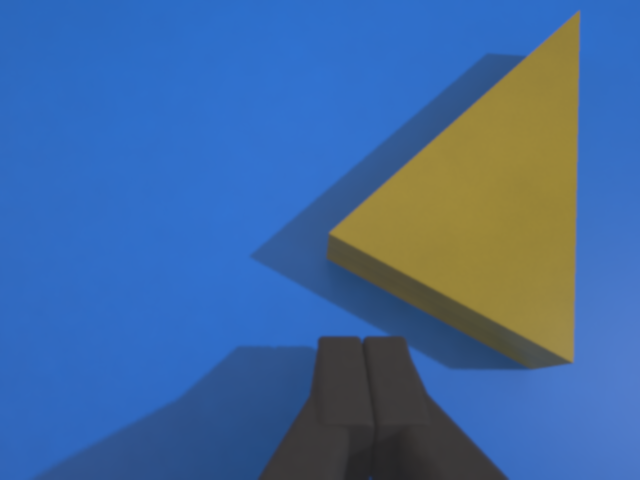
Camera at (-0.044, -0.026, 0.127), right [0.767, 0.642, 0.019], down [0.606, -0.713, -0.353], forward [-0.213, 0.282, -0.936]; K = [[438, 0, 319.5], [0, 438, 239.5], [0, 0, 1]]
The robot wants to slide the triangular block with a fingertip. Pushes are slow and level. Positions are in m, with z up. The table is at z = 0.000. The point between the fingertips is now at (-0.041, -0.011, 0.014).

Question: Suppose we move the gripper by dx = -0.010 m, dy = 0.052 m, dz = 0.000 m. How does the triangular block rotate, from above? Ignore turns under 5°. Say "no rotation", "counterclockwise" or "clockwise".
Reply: clockwise

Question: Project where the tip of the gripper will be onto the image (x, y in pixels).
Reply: (443, 199)

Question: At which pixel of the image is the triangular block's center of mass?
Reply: (484, 198)

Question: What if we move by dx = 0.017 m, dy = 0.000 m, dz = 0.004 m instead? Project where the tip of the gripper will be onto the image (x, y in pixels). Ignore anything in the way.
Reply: (420, 411)

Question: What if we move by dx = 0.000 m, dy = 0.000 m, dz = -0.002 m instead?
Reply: (359, 365)

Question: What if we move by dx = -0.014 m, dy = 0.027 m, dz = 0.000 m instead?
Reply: (379, 252)
